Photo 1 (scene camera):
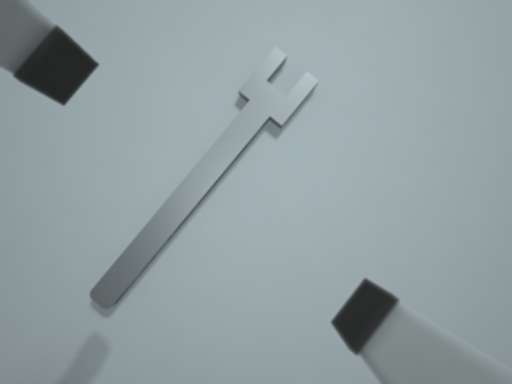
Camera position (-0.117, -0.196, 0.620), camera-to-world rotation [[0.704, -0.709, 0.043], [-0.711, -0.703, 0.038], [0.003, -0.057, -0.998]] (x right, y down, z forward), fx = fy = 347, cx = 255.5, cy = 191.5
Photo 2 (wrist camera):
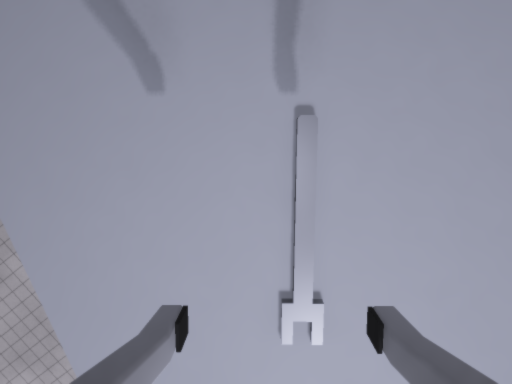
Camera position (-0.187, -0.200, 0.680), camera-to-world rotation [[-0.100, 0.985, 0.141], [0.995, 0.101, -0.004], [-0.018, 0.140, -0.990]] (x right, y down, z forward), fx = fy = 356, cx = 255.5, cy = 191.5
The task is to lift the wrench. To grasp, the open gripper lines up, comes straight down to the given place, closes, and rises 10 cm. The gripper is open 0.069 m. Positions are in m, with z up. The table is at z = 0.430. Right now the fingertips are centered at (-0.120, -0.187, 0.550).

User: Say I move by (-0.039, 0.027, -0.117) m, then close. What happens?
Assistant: It's held firmly, and lifts cleanly.

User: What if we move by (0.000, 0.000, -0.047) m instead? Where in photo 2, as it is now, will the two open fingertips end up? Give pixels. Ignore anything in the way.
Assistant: (207, 274) and (340, 274)

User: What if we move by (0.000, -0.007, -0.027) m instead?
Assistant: (186, 288) and (335, 288)

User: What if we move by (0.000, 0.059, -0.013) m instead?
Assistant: (332, 317) and (496, 318)

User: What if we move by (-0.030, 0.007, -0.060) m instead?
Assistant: (227, 213) and (354, 213)

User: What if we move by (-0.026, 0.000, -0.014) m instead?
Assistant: (200, 243) and (365, 243)

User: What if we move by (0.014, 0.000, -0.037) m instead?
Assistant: (201, 308) and (340, 309)

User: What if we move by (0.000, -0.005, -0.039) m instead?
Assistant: (194, 279) and (333, 279)

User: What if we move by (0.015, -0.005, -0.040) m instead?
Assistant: (192, 307) and (328, 307)
